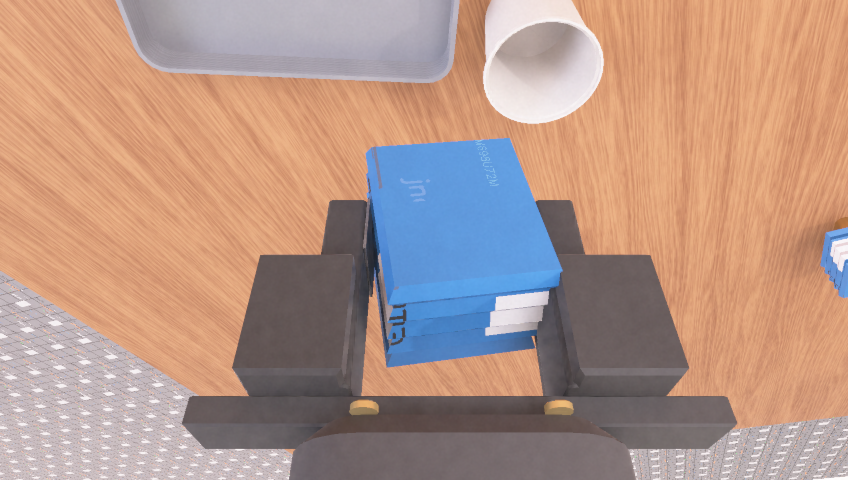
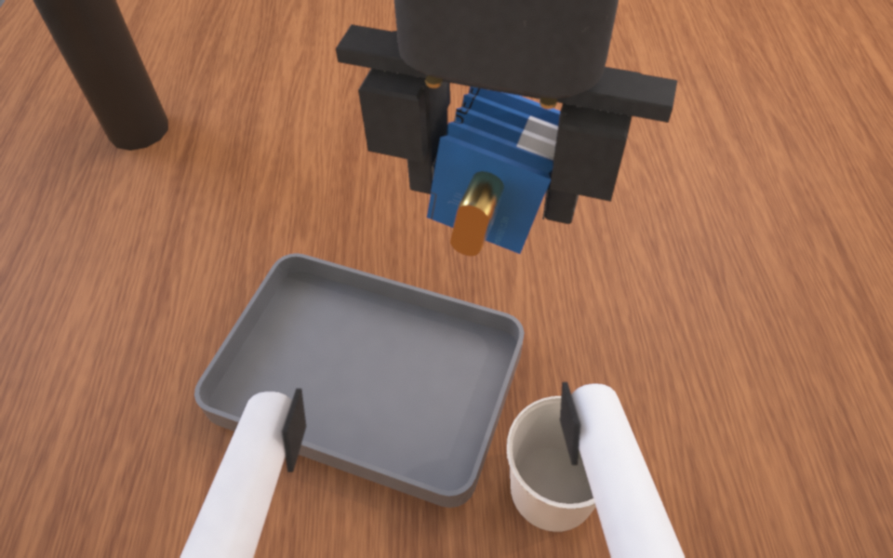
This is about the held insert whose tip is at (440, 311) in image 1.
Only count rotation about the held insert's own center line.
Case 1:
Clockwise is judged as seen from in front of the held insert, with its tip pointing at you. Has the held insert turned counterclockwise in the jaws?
No
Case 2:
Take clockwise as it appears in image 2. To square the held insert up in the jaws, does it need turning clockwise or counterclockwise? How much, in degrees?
Counterclockwise, 10 degrees
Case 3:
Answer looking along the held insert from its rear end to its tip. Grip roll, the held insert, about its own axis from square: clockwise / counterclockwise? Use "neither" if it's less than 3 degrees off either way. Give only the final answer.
Counterclockwise
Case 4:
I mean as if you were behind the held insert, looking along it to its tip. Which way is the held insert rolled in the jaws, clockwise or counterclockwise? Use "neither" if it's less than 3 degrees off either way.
Counterclockwise
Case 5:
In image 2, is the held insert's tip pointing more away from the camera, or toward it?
Toward
